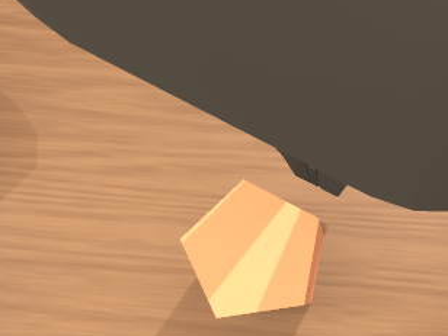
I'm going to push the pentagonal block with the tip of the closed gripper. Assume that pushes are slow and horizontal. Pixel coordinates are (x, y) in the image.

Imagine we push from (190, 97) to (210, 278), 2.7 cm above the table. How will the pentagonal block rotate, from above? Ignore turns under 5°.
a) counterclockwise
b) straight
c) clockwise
a
